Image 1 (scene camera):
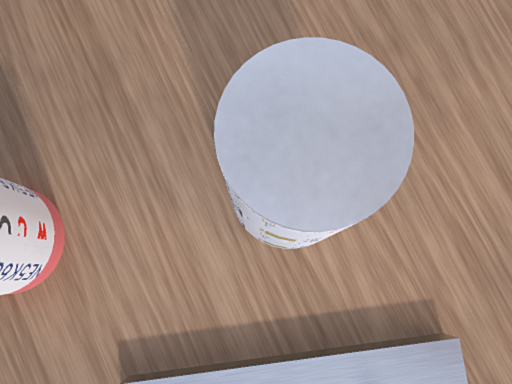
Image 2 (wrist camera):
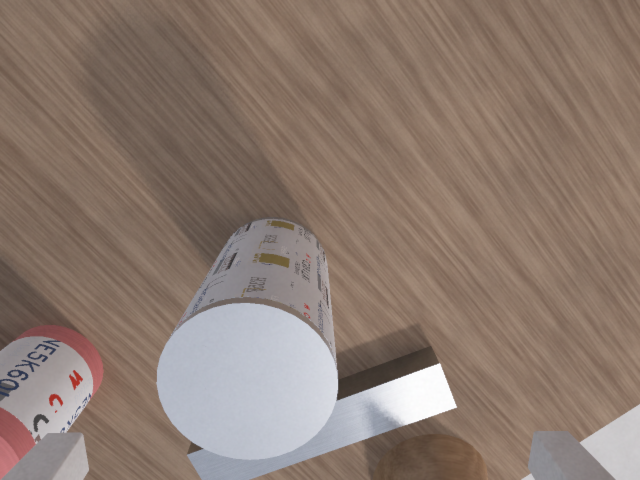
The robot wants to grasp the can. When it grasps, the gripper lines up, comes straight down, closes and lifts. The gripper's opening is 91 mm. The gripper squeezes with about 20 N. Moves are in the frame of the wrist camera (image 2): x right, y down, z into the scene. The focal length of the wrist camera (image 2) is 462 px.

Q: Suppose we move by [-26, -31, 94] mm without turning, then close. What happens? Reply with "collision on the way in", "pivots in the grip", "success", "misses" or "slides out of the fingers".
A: slides out of the fingers

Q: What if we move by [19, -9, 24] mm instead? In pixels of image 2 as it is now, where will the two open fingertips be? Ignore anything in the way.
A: [207, 373] and [561, 373]

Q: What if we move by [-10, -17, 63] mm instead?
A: [150, 315] and [417, 315]

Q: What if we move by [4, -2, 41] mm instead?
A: [170, 380] and [479, 380]
